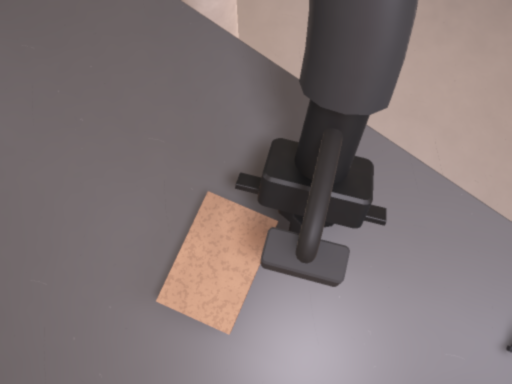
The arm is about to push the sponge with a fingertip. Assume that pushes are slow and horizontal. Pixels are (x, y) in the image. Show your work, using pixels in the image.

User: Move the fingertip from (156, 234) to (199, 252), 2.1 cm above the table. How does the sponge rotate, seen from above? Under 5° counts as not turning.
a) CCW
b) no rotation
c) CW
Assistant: Center of mass: (219, 261)
The line of the push goes through the center of mass.
That leaves almost no lever to turn it.
Answer: b
